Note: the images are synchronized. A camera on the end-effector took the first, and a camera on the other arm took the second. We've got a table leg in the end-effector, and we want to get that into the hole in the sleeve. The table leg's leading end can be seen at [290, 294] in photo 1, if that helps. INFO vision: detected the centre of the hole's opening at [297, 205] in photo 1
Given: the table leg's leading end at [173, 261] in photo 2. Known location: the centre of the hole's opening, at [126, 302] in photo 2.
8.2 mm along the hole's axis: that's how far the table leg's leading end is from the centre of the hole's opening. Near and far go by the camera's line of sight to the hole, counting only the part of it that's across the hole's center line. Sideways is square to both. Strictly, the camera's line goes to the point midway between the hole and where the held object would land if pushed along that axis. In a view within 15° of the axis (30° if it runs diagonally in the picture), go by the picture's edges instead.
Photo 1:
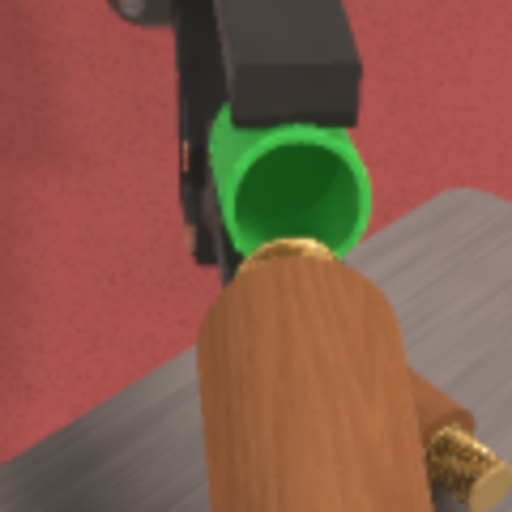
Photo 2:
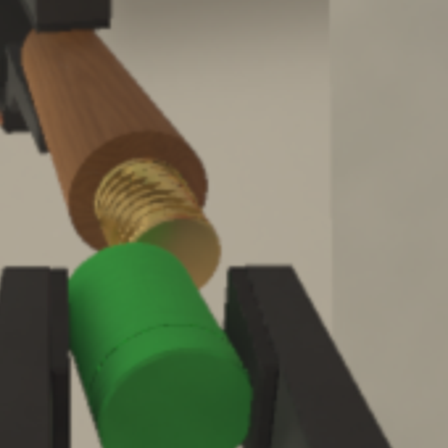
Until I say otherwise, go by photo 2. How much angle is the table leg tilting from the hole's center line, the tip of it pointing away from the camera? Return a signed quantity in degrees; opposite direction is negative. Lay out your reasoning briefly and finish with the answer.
Tip at [173, 261]
50 mm back along its center line: [101, 128]
If it were straight, that would be at [105, 142]
The difference has a component of 14.6 px nearer to the camera
At about 4.73 px/mm, that's 14.6 / 4.73 = 3.1 mm
Its rear end leans asin(3.1 / 50) = 4° that way, so its tip points further from the camera
Final answer: +4
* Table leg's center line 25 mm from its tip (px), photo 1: [301, 369]
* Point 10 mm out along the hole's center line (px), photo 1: [306, 230]
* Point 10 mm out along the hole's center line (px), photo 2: [111, 269]
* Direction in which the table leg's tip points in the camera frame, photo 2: [0.19, 0.50, -0.84]
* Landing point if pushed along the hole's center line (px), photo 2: [188, 287]
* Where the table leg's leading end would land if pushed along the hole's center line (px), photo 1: [284, 272]
